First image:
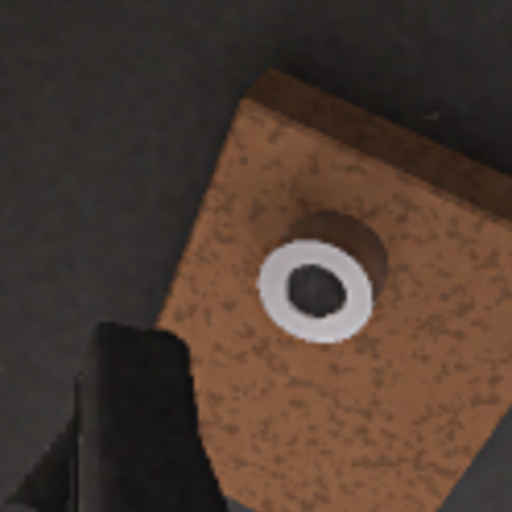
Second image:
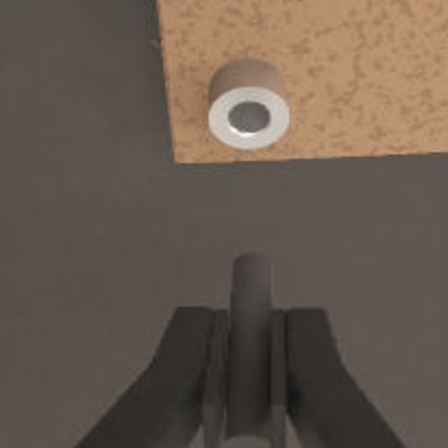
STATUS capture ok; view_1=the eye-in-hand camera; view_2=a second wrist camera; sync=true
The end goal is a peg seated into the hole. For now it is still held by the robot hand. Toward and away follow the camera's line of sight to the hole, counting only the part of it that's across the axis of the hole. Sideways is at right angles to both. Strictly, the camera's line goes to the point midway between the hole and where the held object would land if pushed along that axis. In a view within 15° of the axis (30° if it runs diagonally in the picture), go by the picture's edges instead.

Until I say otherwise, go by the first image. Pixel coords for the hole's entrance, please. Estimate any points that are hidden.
[314, 292]
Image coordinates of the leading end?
[162, 354]
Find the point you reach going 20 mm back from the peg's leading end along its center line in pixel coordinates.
[101, 435]
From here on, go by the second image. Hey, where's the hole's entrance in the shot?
[249, 119]
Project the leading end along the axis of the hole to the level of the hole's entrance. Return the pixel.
[247, 163]
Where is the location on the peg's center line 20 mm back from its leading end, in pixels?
[250, 350]
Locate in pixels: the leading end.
[252, 265]
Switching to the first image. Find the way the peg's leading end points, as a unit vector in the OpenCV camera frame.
[0.42, -0.47, 0.78]
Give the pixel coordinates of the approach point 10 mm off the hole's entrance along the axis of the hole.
[294, 327]
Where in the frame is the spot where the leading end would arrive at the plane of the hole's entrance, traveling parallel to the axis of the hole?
[237, 250]
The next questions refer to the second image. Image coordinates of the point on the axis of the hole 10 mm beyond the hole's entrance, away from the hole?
[250, 150]
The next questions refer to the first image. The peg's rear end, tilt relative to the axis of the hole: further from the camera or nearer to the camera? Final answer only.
nearer
